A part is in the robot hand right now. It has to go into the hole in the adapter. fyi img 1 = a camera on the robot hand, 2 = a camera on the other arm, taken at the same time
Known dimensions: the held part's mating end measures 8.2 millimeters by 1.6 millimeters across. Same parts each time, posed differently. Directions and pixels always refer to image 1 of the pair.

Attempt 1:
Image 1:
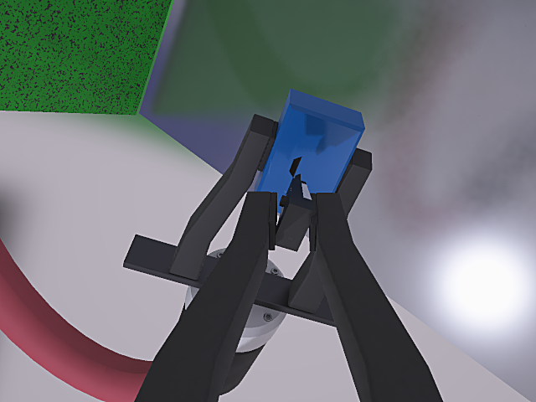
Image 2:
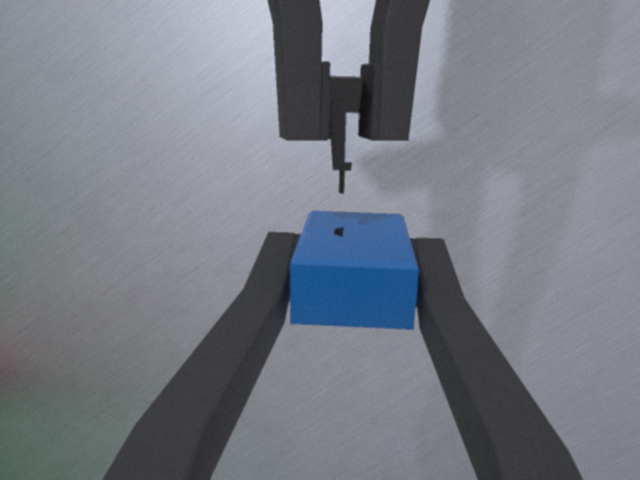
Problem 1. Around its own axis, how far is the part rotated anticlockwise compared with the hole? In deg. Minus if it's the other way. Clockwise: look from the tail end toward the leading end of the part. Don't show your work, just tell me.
0

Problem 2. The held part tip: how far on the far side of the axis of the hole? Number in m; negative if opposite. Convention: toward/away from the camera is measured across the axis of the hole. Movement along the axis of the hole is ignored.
0.0001

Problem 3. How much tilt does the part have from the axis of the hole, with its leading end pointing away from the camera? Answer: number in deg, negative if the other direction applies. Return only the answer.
0
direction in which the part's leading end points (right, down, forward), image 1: [0.06, -0.53, 0.84]

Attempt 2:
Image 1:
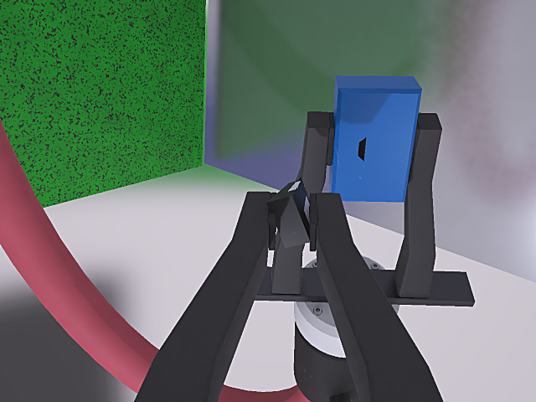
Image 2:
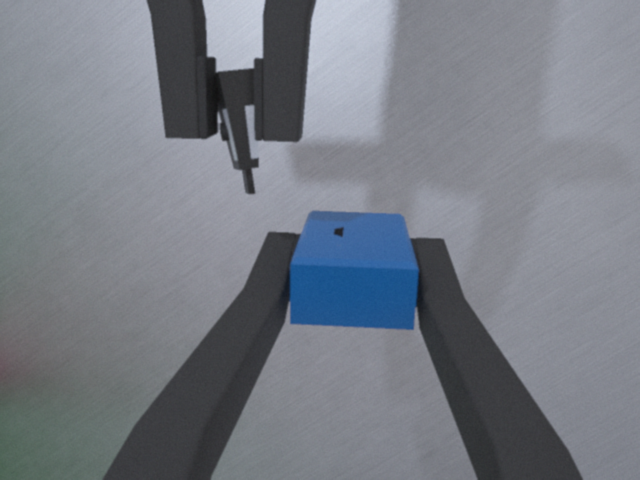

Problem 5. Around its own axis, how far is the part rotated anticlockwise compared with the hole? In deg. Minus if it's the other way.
22

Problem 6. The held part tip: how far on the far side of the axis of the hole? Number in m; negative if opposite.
0.0059

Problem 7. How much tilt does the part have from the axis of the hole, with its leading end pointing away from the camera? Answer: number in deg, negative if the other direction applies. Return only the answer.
7
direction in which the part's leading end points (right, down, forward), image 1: [0.20, -0.42, 0.89]

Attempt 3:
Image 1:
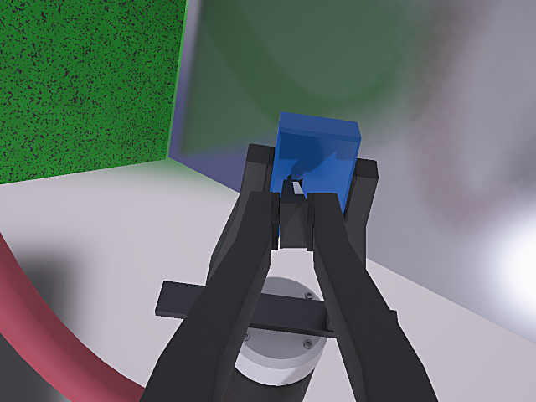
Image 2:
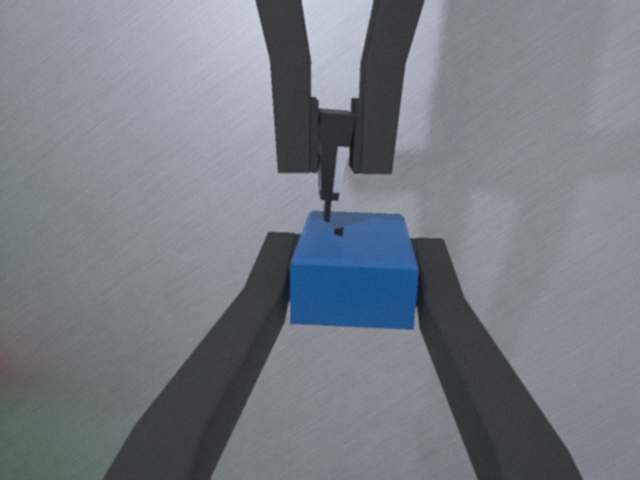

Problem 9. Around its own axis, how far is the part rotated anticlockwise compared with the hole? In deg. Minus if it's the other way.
7

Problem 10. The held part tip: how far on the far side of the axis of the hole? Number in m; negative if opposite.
-0.0041

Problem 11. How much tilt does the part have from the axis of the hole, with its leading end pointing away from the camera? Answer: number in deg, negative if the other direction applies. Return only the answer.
1
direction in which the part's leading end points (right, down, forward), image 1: [-0.02, -0.50, 0.87]
